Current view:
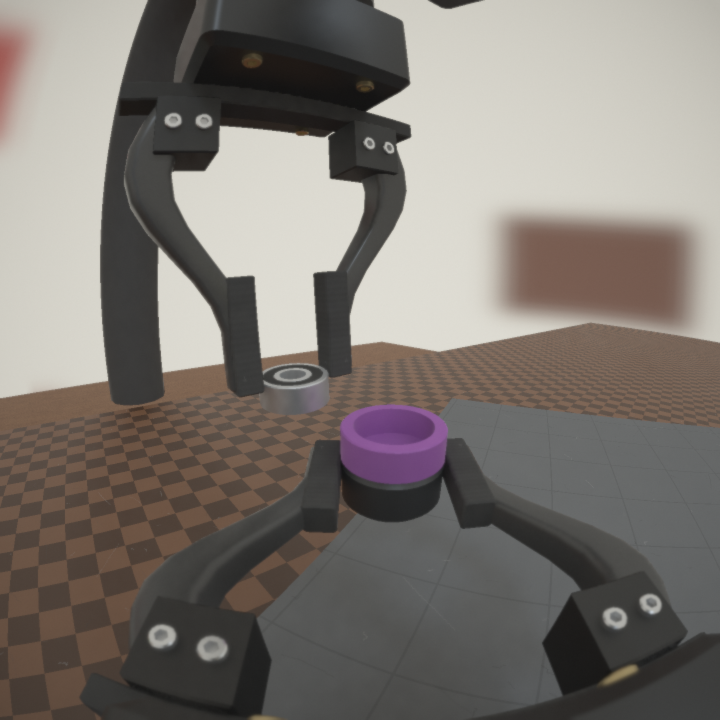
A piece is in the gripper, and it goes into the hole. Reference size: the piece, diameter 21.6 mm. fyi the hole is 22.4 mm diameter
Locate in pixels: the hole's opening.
[394, 425]
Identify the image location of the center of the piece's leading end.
[294, 399]
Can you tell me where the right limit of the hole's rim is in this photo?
[433, 423]
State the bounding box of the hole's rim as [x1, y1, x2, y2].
[353, 408, 435, 444]
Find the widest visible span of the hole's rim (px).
82
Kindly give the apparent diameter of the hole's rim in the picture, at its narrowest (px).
36
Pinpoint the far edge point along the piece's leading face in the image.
[298, 386]
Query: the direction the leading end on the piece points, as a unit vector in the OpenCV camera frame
[0.01, 0.95, 0.31]
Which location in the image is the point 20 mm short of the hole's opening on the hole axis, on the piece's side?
[396, 354]
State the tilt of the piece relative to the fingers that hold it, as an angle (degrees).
6
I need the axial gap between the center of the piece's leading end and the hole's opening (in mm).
1.8
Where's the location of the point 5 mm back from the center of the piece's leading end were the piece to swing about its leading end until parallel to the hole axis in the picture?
[293, 384]
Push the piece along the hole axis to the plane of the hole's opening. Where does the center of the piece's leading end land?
[295, 404]
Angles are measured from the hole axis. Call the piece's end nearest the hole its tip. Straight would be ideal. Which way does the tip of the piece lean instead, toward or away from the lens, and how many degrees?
Away from the lens, 2°
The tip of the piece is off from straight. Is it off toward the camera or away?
away
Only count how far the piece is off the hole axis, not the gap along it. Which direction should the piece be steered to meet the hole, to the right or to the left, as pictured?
It should be steered to the right.
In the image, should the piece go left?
No
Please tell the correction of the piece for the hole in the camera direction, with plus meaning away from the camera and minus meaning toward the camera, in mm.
-15.8 mm
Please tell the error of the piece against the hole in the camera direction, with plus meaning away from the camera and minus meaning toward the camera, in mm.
+15.8 mm
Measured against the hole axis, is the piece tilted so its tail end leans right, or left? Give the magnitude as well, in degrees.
1 deg left
